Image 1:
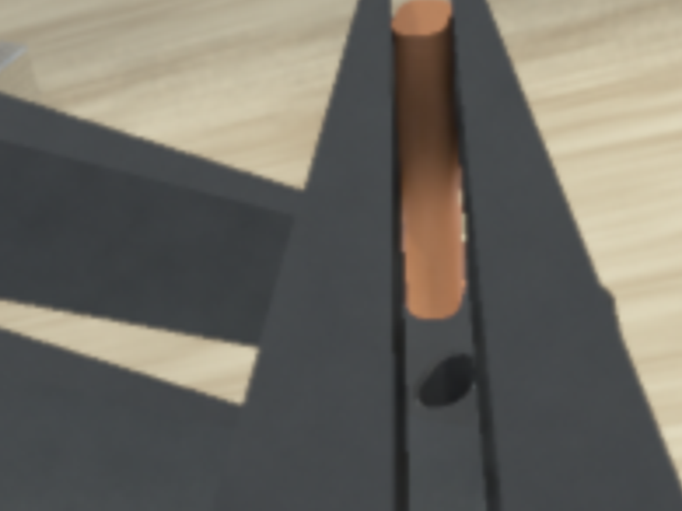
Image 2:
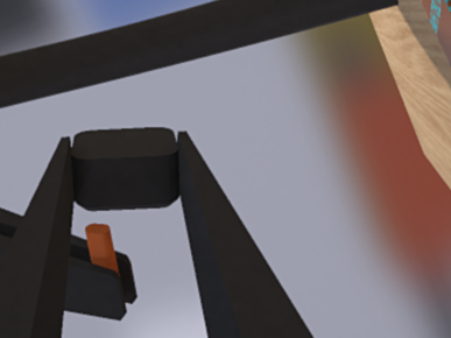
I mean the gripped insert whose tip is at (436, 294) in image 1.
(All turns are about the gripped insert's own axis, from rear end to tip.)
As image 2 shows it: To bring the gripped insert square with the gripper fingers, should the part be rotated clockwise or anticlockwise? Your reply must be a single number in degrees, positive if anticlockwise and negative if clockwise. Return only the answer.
-11
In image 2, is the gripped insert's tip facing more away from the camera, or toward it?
Toward
